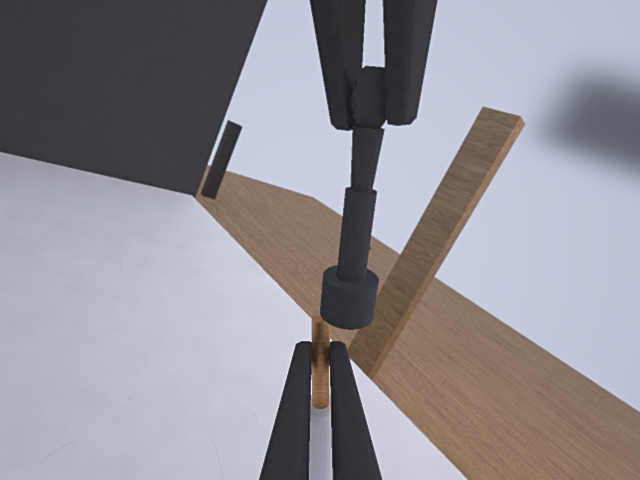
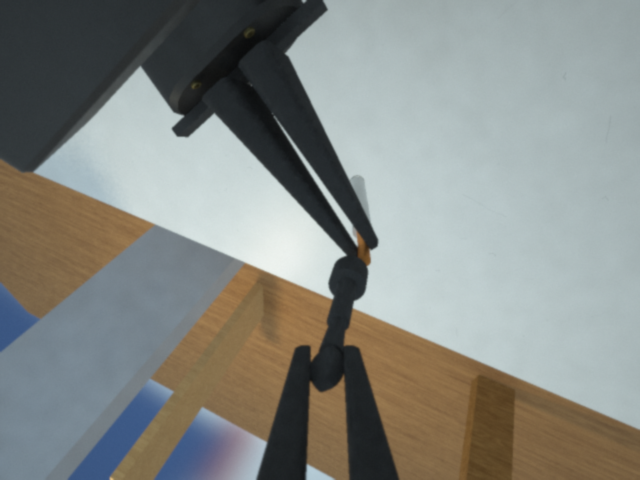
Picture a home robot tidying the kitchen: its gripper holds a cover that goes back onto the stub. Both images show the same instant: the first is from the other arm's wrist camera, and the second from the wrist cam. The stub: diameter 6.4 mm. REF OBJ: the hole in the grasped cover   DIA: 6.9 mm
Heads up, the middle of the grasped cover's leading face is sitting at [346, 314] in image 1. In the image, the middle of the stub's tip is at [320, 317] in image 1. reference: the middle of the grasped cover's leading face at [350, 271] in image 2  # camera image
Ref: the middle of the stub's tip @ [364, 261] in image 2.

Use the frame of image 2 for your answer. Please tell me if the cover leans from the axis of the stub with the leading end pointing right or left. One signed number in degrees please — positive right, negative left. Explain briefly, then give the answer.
Leading end at [350, 271]
50 mm back along its center line: [335, 334]
If it were straight, that would be at [352, 341]
The difference has a component of 16.7 px left
At about 2.62 px/mm, that's 16.7 / 2.62 = 6.4 mm
Its tail end leans asin(6.4 / 50) = 7° that way, so its leading end points right
=> 7
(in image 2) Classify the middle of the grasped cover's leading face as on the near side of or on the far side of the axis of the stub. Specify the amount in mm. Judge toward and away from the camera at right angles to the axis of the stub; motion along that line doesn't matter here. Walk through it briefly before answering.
Image 2: leading end at [350, 271], stub at [364, 261]
Image 1: leading end at [346, 314], stub at [320, 317]
Let g be the gap along the axis, d the offset away from image 2's camera, and s the offset to the right in image 2
s ≈ -7.5 mm
In image 2 it looks 4.3 mm out along the axis: 0.52 g + 0.85 d + 0.03 s = 4.3
In image 1 it looks 1.2 mm out along the axis: 0.89 g + 0.39 d + 0.23 s = 1.2
Solving: g = 1.3 mm, d = 4.5 mm
=> 4.5 mm to the far side
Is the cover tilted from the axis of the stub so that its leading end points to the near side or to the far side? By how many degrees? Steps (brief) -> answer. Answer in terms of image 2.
Leading end at [350, 271]
50 mm back along its center line: [335, 334]
If it were straight, that would be at [352, 341]
The difference has a component of 6.9 px to the near side
At about 1.98 px/mm, that's 6.9 / 1.98 = 3.5 mm
Its tail end leans asin(3.5 / 50) = 4° that way, so its leading end points to the far side
=> 4 deg to the far side
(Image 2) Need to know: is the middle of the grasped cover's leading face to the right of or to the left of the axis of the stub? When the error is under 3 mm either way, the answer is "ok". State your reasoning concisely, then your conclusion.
Leading end at [350, 271], stub at [364, 261]
Gap along the axis ≈ 1.4 mm
Pushed straight on, it lands at [350, 269]
Its miss has a component of 14.8 px left
Scale that way ≈ 1.98 px/mm
Offset = 14.8 / 1.98 = 7.5 mm
=> Left
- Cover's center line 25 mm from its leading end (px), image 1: [354, 246]
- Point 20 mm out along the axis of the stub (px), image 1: [320, 261]
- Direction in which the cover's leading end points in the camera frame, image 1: [-0.07, 0.92, 0.38]
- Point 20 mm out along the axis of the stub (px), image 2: [367, 284]
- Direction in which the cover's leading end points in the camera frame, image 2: [0.19, -0.42, 0.89]
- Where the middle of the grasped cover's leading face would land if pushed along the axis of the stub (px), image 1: [346, 317]
